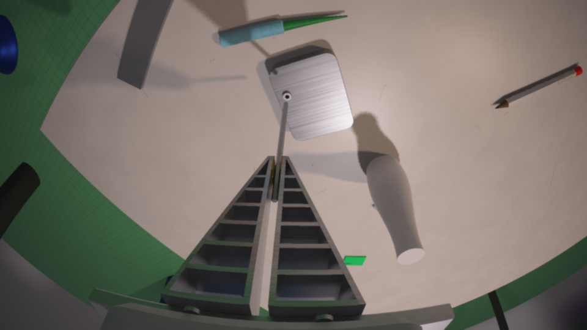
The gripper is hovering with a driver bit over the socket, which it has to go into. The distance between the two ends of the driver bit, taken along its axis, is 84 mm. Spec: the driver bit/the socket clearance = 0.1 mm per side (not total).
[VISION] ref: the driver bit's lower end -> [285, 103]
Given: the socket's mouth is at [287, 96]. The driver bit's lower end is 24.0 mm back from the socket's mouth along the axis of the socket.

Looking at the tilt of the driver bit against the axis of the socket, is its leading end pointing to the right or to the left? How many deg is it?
0°

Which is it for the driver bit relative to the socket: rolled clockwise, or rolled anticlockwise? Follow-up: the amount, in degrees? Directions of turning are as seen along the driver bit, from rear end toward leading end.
Unclear from this view: probably between 61° clockwise and 3° clockwise. I'd look again from closer, or from another side.

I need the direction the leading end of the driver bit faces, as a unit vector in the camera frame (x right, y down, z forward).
[0.05, -0.74, 0.68]

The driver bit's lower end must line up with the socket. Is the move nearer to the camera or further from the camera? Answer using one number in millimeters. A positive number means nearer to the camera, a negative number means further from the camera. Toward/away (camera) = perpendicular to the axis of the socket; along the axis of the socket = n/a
-5.3

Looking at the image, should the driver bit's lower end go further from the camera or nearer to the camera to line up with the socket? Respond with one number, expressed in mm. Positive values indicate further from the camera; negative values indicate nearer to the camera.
5.3

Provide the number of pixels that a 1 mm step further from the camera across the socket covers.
1.1

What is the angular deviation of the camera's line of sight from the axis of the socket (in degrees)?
24

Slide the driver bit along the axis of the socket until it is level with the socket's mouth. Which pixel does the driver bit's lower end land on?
[287, 90]

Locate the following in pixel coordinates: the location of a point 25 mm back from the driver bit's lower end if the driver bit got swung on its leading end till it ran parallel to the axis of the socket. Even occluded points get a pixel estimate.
[283, 120]

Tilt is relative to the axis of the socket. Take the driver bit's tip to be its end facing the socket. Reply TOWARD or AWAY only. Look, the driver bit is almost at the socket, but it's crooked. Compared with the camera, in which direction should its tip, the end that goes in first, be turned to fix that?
AWAY

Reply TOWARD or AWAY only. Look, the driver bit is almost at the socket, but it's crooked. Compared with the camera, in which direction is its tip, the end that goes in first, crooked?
TOWARD

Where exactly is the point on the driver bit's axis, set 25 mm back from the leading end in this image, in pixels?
[283, 125]
